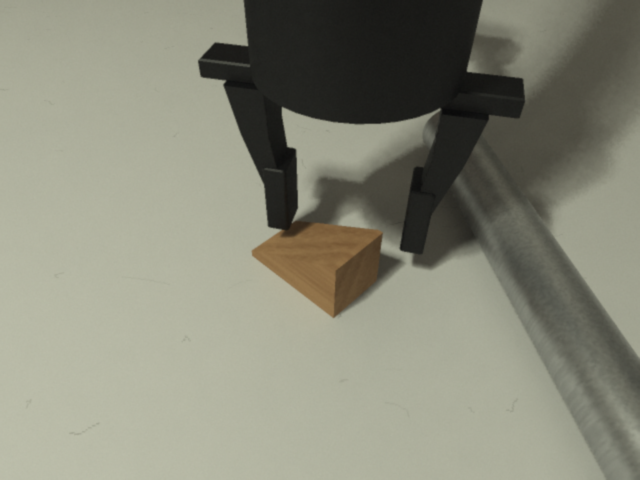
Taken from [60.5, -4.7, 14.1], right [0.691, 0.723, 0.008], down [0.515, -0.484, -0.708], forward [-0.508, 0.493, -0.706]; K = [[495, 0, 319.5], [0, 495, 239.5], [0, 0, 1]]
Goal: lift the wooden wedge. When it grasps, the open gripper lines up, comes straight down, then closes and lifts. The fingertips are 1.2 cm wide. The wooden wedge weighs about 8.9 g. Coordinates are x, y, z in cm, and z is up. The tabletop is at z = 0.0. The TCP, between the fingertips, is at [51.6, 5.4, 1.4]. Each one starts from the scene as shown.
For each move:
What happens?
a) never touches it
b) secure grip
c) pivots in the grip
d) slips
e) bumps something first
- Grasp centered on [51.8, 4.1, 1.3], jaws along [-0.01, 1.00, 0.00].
b
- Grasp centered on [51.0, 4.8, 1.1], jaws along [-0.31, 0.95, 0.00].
e
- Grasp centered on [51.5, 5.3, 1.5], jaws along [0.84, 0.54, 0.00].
d
